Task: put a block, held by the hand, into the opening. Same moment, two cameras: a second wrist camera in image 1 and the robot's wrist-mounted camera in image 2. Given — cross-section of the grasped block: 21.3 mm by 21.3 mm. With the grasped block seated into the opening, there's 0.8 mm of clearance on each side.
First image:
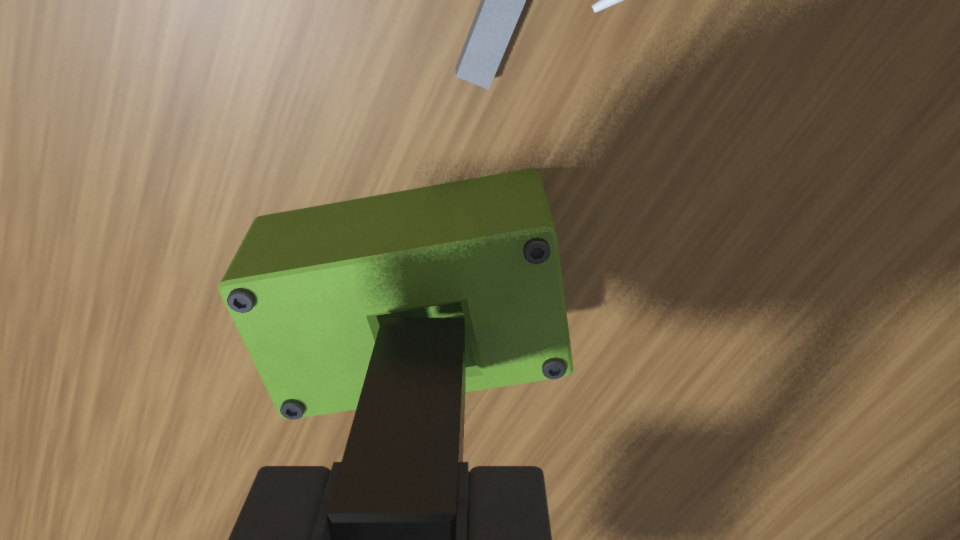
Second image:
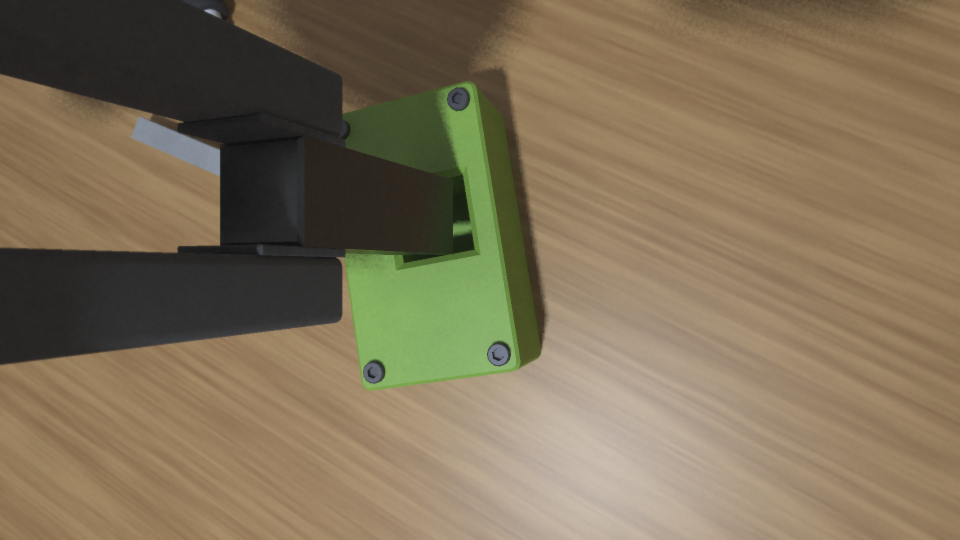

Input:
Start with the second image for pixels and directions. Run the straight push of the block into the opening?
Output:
No. Swing the block's back end 5 deg up in the image and 7 deg towards the camera, pivoting on its leading end. Turn it 10 deg counterclockwise, as seen from its back end. Move the block 0.8 mm up in the image and 1.3 mm towards the camera. Then slide it straight in.
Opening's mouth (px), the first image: (427, 346)
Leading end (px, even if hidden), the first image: (425, 350)
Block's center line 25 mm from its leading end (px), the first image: (416, 409)
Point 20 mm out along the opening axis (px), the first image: (424, 398)
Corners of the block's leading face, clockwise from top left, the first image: (386, 318), (461, 318), (462, 380), (390, 380)
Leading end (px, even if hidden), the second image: (421, 218)
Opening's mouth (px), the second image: (430, 218)
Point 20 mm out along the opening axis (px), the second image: (405, 210)
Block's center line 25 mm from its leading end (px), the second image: (375, 211)
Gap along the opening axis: 3.6 mm
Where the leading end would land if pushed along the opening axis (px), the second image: (426, 219)
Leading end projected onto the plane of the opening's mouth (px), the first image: (425, 341)
